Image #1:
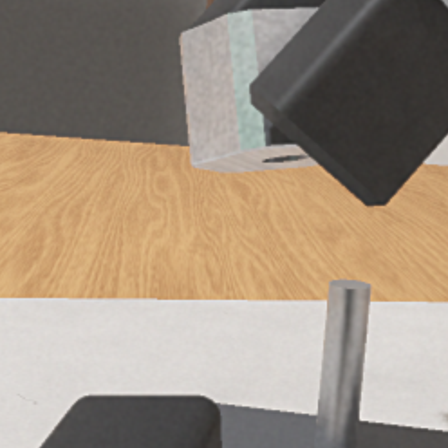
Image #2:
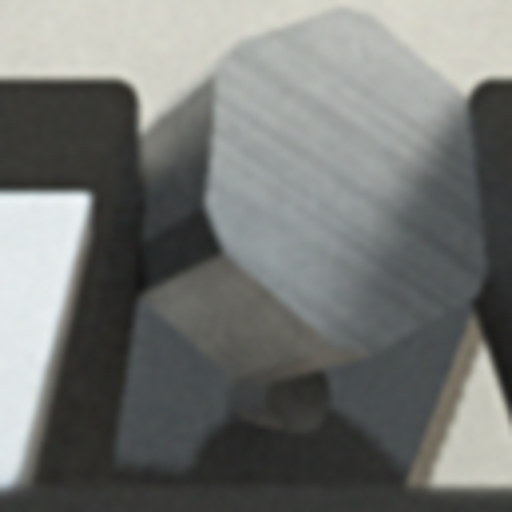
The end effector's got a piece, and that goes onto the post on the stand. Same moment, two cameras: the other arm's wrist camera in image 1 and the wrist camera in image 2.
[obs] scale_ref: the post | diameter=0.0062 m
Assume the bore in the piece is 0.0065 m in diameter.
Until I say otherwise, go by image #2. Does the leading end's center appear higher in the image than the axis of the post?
yes
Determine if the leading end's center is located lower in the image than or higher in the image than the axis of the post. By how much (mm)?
14 mm higher
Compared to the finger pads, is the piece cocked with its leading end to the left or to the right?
left
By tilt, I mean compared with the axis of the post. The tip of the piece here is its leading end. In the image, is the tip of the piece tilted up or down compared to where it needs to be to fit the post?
down
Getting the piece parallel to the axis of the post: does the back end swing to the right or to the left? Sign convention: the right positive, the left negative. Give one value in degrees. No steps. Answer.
-15
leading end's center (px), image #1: [286, 158]
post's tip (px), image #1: [350, 284]
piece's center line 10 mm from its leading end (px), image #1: [278, 84]
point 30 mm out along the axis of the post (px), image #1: [369, 77]
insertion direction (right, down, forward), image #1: [-0.09, 0.99, 0.06]
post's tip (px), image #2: [298, 395]
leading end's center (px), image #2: [256, 219]
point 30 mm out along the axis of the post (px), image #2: [384, 406]
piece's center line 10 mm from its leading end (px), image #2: [310, 190]
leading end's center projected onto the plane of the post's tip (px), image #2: [224, 240]
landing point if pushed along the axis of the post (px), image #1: [274, 296]
